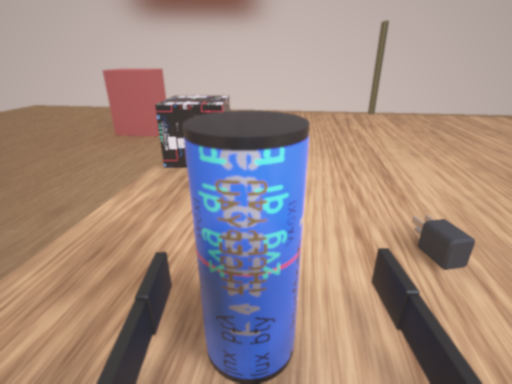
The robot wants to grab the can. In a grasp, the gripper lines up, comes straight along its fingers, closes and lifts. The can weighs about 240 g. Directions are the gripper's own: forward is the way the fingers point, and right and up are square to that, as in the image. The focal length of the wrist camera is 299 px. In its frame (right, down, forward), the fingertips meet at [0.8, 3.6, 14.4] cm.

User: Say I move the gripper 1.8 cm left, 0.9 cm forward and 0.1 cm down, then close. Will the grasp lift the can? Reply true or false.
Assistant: true

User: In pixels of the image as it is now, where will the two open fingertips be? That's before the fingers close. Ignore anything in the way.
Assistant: [138, 259] and [331, 256]

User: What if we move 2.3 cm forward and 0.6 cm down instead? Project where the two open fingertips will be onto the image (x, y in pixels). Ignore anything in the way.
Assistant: [181, 251] and [356, 248]

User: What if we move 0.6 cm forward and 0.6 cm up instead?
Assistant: [171, 251] and [371, 247]
